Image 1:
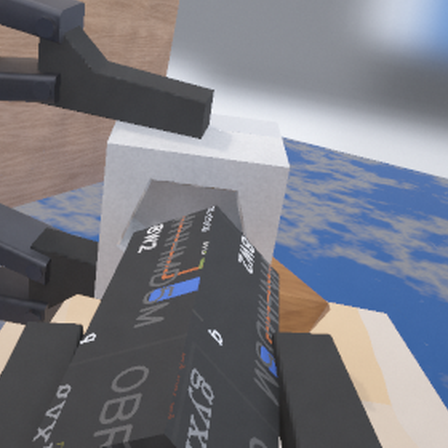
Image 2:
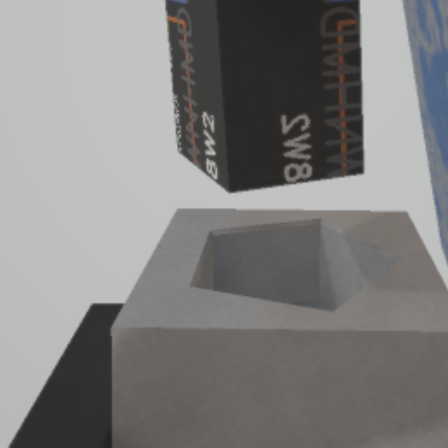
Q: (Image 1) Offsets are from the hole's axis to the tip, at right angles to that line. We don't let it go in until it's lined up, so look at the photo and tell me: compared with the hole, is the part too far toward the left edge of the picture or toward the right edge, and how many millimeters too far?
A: Toward the right edge, 3.2 mm
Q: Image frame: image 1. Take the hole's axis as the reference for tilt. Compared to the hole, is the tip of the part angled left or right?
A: Right.
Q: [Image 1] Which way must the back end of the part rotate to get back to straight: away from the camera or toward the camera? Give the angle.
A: Away from the camera, 4°
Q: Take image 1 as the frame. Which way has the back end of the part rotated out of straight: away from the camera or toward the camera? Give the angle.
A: Toward the camera, 4°
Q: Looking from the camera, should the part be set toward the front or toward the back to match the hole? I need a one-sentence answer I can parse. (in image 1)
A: It should be set toward the back.
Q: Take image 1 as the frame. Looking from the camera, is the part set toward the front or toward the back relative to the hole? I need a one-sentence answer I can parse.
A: It is set toward the front.
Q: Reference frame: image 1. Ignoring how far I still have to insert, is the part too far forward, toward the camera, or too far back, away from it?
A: It's too far forward.
